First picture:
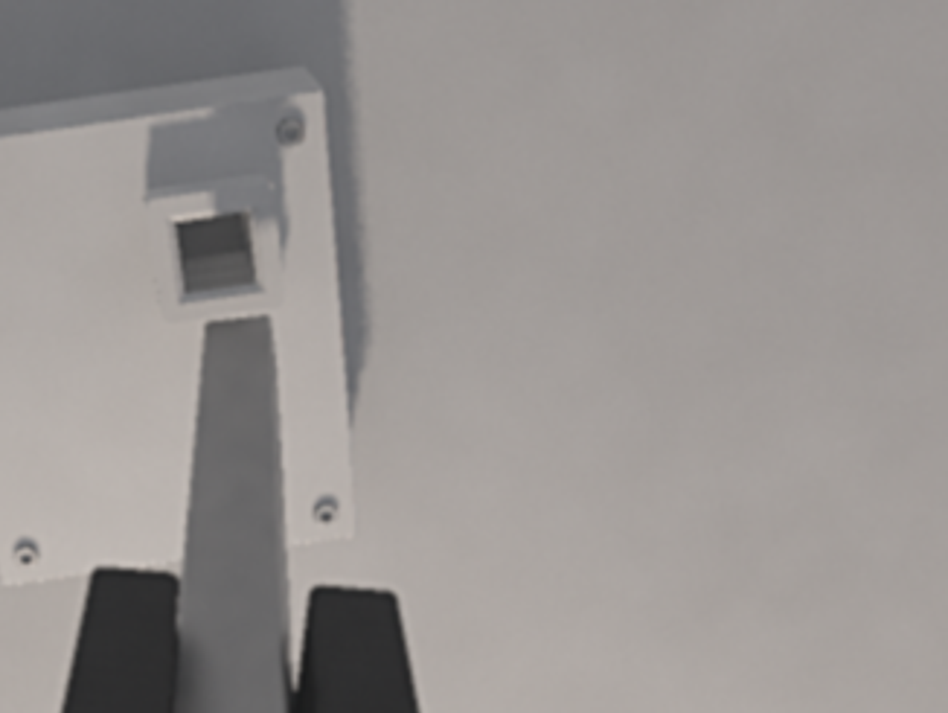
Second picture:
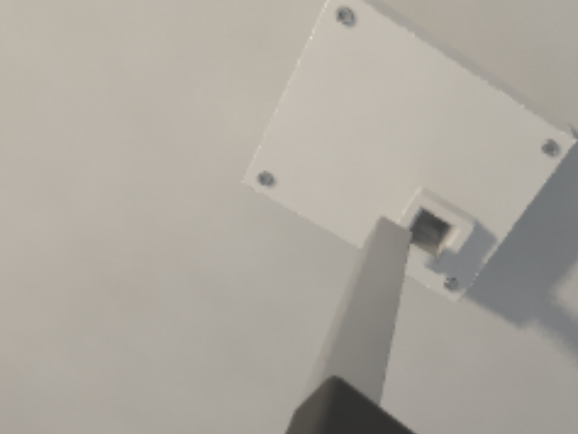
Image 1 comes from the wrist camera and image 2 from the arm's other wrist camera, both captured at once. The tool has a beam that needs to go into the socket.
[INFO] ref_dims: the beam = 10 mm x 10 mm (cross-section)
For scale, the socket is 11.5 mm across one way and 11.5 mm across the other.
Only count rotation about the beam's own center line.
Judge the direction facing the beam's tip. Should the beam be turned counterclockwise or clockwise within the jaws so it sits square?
Counterclockwise

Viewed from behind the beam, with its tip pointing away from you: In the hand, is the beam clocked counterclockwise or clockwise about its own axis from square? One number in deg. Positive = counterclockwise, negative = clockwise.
+12.2

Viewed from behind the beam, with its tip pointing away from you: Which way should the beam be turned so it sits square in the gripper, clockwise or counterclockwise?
Clockwise

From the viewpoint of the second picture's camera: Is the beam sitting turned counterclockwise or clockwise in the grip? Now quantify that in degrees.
Counterclockwise, 12.2°
